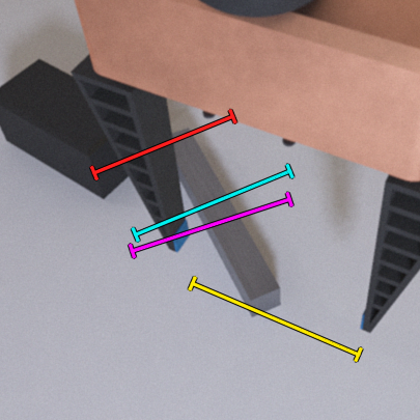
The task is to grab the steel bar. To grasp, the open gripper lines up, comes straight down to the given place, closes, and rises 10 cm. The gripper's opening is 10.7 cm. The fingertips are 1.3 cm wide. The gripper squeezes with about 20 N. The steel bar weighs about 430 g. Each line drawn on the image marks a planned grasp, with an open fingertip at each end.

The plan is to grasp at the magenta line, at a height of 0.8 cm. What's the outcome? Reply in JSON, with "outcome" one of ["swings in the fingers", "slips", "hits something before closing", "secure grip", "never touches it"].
{"outcome": "secure grip"}
